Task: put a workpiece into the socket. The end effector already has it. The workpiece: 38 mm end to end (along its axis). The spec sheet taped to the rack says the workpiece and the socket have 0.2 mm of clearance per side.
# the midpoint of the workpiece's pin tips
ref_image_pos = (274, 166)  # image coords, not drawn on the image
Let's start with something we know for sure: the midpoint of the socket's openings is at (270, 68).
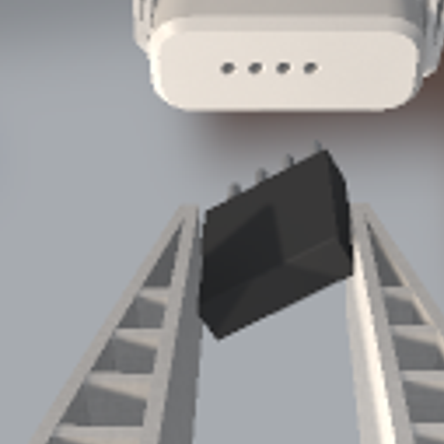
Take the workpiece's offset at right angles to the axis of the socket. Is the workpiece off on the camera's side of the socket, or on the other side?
the camera's side
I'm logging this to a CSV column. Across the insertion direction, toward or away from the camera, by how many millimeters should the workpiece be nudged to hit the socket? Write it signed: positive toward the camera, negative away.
-1.9
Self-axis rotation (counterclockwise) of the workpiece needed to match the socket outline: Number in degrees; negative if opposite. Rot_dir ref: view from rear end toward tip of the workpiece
-30
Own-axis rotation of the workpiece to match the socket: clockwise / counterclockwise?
clockwise
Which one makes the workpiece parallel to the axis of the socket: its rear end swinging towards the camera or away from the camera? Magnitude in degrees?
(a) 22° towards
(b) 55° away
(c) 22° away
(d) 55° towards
c
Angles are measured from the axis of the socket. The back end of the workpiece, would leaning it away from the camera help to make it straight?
Yes
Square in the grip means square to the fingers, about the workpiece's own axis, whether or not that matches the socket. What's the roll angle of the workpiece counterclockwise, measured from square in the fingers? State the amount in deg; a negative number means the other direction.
+30
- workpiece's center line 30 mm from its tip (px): (275, 258)
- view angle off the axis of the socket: 40°
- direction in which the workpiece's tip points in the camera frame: [-0.02, -0.50, 0.87]
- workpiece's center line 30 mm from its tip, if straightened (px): (274, 318)
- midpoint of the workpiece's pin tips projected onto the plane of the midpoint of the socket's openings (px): (274, 61)
